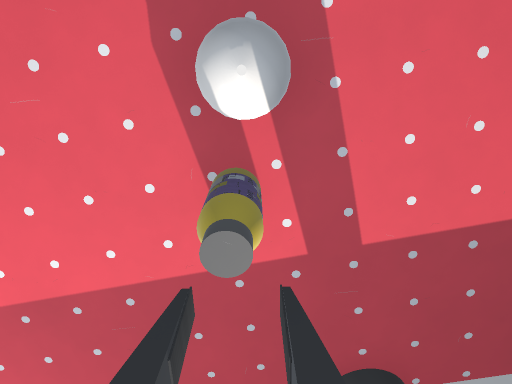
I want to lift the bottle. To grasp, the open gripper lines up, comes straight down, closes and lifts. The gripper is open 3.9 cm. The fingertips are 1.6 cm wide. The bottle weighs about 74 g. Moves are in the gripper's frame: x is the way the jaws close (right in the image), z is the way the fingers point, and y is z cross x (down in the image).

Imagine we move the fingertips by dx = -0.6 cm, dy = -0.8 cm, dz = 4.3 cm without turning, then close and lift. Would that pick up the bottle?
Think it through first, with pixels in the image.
Open fingertips: (195, 238) and (263, 237)
Their height above the table: 7.7 cm
Way in: clear.
The fingers overlap it by 1.8 cm from their tips.
Width at the pads: 2.9 cm
Once gripped, the pads press on it about 25° from head-on.
Weight: about 74 g
Center of mass: (232, 213), 0.0 cm horizontally from the middle of where it's gripped
The pads can hold that.
Answer: Yes.
